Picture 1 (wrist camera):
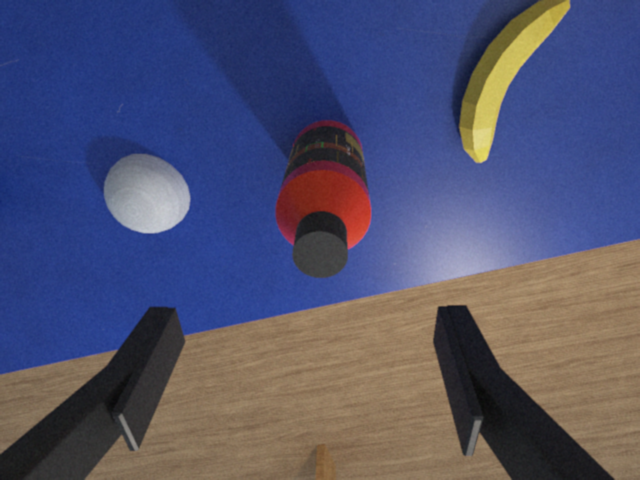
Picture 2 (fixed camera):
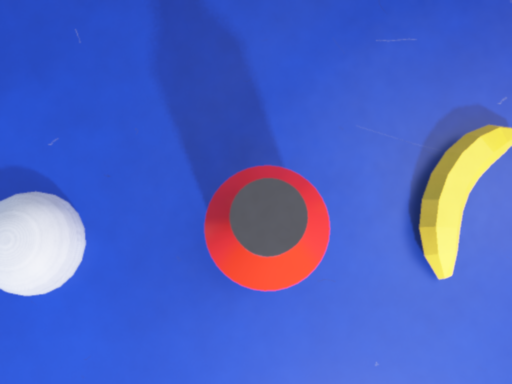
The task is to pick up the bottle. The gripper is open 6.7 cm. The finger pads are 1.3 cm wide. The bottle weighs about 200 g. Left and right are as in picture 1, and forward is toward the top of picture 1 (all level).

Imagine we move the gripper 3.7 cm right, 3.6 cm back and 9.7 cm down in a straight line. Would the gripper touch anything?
Yes.
